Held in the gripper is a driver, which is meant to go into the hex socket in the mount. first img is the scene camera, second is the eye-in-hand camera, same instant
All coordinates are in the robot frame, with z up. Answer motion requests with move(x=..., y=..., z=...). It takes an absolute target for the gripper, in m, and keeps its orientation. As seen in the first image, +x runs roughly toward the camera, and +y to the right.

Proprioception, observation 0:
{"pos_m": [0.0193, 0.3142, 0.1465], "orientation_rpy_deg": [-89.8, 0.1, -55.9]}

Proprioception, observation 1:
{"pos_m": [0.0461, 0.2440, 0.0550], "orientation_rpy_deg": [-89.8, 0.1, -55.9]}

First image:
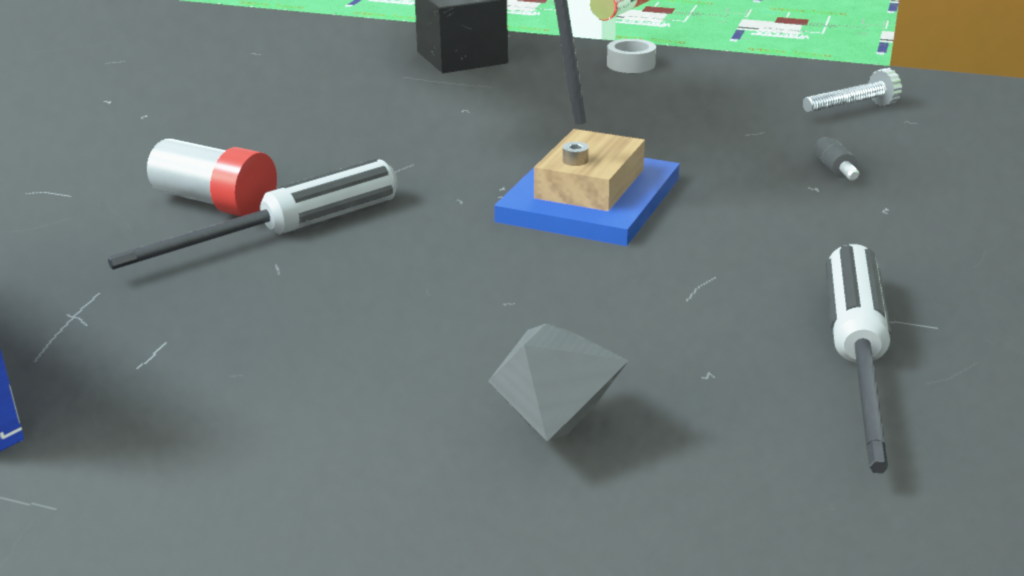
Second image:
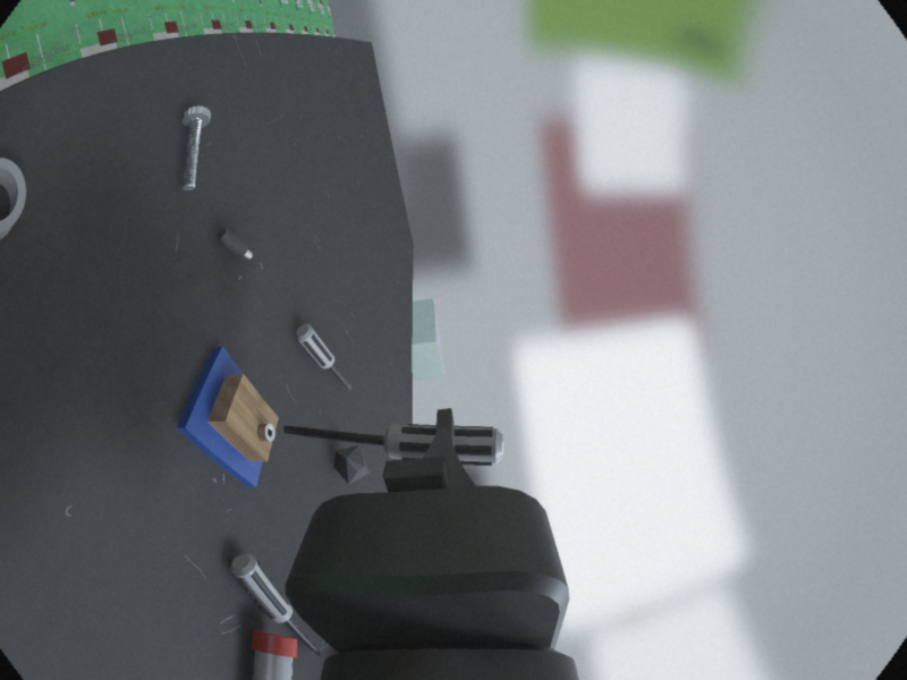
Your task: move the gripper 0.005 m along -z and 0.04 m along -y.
move(x=0.0461, y=0.2040, z=0.0500)
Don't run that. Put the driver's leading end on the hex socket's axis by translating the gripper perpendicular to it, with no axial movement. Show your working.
Now at [0.0461, 0.2440, 0.0550]
Move by [-0.0012, -0.0017, 0.0000]
x: 0.0461 - 0.0012 = 0.0449
y: 0.2440 - 0.0017 = 0.2423
z: 0.0550 + 0.0000 = 0.0550
Answer: move(x=0.0449, y=0.2423, z=0.0550)
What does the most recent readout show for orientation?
[-89.8, 0.1, -55.9]
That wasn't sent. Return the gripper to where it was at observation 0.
move(x=0.0193, y=0.3142, z=0.1465)
